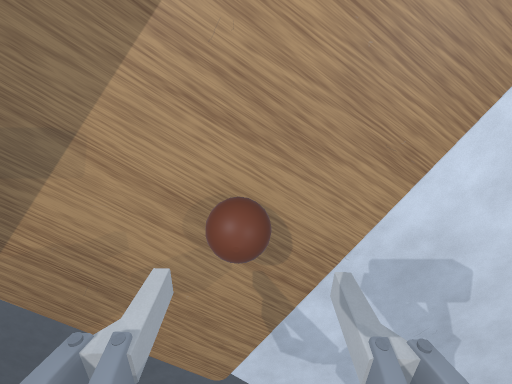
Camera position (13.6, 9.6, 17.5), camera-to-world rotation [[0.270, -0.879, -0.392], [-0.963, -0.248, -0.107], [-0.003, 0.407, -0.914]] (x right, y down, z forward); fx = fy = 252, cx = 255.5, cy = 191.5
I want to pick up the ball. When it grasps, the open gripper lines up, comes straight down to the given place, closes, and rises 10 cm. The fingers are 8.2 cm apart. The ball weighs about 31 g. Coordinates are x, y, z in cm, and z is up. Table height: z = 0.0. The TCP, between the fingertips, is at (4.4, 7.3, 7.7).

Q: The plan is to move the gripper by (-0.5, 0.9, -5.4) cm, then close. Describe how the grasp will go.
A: It's held firmly, and lifts cleanly.

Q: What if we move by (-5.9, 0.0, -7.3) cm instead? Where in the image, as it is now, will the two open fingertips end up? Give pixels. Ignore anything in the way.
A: (188, 270) and (282, 272)

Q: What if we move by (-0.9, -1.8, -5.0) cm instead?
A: (216, 245) and (331, 248)
